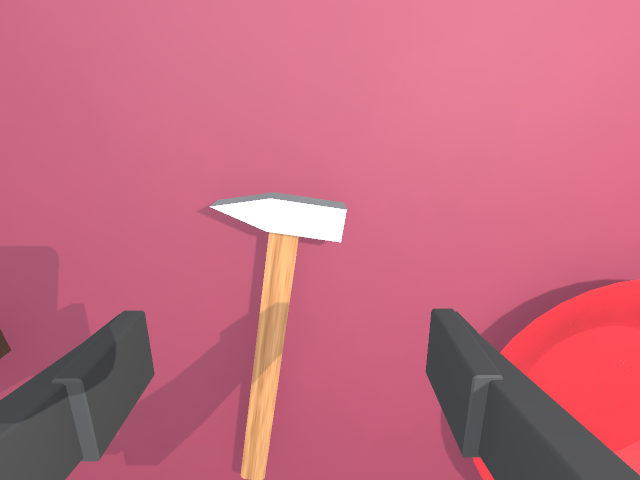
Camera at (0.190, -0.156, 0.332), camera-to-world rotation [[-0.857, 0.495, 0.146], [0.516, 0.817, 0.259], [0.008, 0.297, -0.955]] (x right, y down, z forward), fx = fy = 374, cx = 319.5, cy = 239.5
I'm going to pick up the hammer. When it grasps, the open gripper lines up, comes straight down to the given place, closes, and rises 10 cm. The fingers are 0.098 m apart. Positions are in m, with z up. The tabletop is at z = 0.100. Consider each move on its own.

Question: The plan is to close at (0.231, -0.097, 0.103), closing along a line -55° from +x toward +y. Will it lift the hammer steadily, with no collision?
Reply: No

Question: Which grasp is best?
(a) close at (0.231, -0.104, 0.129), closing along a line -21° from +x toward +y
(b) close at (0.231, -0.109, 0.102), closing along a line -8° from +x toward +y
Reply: (b)

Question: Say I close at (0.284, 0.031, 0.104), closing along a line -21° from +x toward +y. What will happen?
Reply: A finger hits the hammer on the way in.

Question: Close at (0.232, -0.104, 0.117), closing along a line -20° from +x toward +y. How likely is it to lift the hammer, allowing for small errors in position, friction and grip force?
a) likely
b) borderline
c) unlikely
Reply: b
